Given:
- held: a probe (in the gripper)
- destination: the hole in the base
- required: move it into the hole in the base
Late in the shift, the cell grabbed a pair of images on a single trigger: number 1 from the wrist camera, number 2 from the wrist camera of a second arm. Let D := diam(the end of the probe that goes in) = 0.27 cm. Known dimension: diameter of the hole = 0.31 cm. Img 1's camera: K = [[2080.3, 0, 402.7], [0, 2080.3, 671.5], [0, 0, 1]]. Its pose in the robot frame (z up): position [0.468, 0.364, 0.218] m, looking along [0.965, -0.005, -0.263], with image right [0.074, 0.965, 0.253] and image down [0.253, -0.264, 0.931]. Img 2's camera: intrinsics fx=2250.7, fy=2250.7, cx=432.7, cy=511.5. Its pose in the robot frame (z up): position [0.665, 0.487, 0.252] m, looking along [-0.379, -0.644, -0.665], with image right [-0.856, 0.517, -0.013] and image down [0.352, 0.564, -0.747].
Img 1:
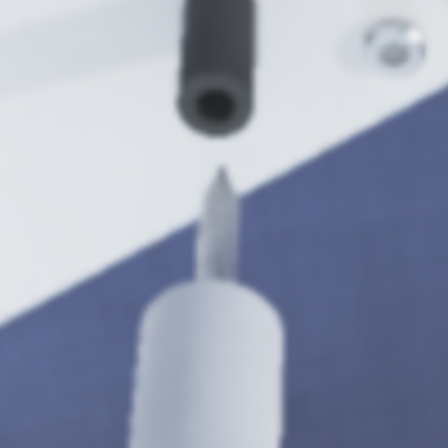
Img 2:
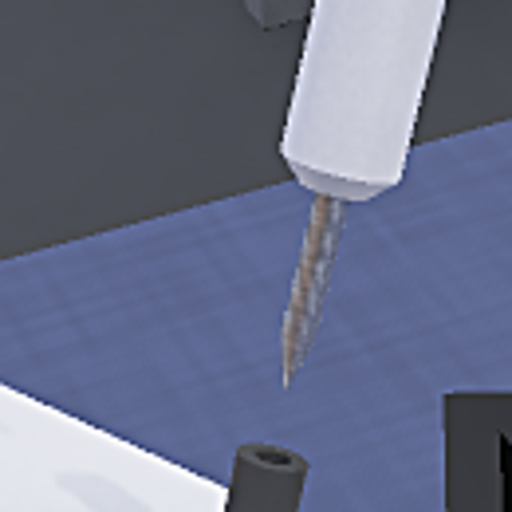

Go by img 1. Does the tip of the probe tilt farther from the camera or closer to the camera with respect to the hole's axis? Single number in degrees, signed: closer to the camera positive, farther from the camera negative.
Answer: -1
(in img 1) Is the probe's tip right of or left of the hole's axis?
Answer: right
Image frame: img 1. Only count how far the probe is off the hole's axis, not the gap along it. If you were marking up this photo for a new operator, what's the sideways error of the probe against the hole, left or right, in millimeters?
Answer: Right, 0.8 mm
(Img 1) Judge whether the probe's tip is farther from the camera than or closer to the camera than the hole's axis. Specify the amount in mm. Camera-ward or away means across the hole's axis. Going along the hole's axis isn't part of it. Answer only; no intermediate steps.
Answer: 0.6 mm farther
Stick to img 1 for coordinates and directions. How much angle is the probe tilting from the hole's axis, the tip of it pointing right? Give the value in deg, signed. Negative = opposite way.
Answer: 0
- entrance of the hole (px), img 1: (215, 106)
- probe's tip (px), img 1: (222, 166)
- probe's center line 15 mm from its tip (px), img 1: (214, 302)
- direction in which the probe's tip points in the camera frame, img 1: [-0.02, -0.77, 0.64]
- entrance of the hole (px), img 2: (273, 457)
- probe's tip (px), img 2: (285, 387)
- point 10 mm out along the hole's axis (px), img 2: (299, 341)
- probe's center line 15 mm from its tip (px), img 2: (330, 206)
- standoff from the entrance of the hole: 6.3 mm
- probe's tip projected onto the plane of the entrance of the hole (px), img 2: (268, 460)
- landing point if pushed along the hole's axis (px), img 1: (225, 113)
